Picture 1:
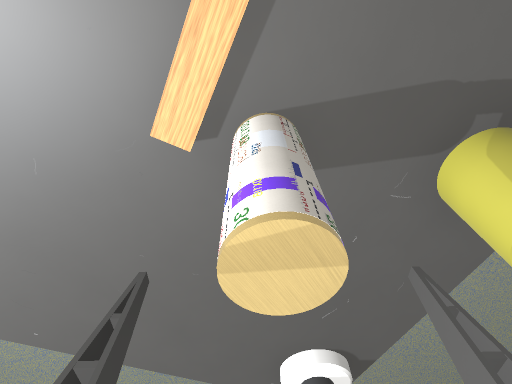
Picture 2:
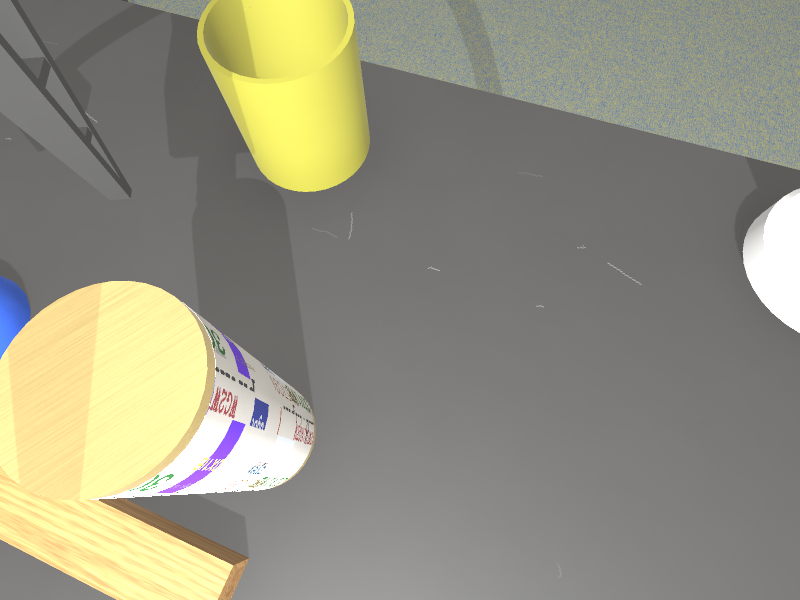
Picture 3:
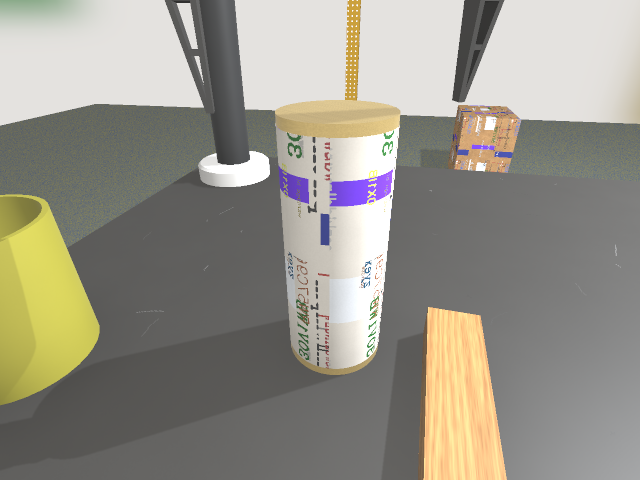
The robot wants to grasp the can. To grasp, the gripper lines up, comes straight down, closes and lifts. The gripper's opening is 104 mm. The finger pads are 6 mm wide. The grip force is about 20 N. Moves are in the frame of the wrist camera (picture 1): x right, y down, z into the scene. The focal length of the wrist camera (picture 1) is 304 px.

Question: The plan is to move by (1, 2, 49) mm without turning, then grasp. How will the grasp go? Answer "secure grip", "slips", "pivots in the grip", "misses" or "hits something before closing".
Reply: slips

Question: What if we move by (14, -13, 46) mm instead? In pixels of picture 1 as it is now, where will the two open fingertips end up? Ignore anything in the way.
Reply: (204, 230) and (393, 226)

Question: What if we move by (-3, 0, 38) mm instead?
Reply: (167, 256) and (366, 252)

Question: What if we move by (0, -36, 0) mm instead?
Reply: (148, 185) and (409, 180)

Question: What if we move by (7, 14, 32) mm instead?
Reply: (184, 287) and (391, 282)

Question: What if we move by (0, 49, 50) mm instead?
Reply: (179, 340) and (365, 336)

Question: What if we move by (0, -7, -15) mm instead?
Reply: (132, 270) and (431, 264)

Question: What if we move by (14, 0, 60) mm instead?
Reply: (207, 248) and (382, 245)
